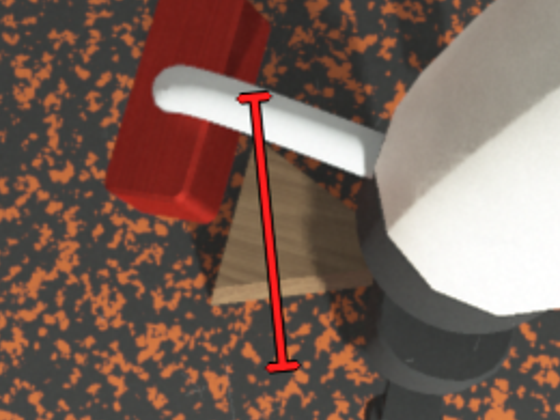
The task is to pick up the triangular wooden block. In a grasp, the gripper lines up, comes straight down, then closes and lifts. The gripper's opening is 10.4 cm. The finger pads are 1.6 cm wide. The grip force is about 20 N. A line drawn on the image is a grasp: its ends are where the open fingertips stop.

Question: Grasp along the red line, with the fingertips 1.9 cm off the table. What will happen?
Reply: It's held firmly, and lifts cleanly.
